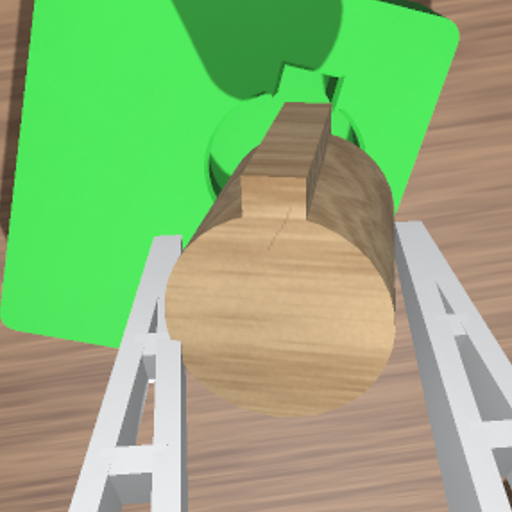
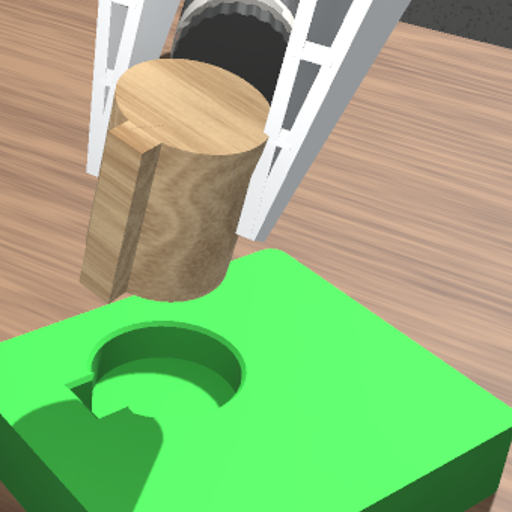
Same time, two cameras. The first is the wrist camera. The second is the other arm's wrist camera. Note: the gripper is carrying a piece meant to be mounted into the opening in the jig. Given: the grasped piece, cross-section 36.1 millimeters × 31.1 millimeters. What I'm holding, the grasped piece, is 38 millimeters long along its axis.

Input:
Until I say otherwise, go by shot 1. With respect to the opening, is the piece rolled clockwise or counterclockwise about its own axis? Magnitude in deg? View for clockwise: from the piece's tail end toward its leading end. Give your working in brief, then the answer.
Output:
Across its leading end, its midline runs from (226, 209) to (393, 216)
Matched to the opening, that would run from (228, 188) to (389, 237)
So it's rolled about 16° counterclockwise
=> counterclockwise, 16°
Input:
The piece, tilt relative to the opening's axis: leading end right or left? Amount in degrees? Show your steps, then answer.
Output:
Leading end at (308, 212)
30 mm back along its center line: (284, 292)
If it were straight, that would be at (332, 300)
The difference has a component of 43.9 px left
At about 6.96 px/mm, that's 43.9 / 6.96 = 6.3 mm
Its tail end leans asin(6.3 / 30) = 12° that way, so its leading end points right
=> right, 12°
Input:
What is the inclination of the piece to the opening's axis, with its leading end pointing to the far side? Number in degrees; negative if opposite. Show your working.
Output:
Leading end at (308, 212)
30 mm back along its center line: (284, 292)
If it were straight, that would be at (332, 300)
The difference has a component of 16.4 px to the near side
At about 5.91 px/mm, that's 16.4 / 5.91 = 2.8 mm
Its tail end leans asin(2.8 / 30) = 5° that way, so its leading end points to the far side
=> 5
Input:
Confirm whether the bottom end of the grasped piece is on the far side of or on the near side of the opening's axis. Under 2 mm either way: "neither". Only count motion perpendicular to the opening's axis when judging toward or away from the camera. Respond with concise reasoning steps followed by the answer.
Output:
Shot 1: leading end at (308, 212), opening at (285, 167)
Shot 2: leading end at (157, 250), opening at (166, 366)
Let g be the gap along the axis, d the offset away from shot 1's camera, and s the offset to the right in shot 1
s ≈ 2.2 mm
In shot 1 it looks 9.0 mm out along the axis: 0.37 g + 0.93 d - 0.02 s = 9.0
In shot 2 it looks 24.6 mm out along the axis: 0.79 g + 0.56 d + 0.24 s = 24.6
Solving: g = 32.8 mm, d = -3.3 mm
=> near side
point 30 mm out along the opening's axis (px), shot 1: (299, 225)
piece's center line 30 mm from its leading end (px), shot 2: (186, 138)
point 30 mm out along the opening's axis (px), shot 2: (173, 257)
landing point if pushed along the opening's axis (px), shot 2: (151, 371)
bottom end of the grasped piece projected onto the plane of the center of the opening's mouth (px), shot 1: (291, 151)
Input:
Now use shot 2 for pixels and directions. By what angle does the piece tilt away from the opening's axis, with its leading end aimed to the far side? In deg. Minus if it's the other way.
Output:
10
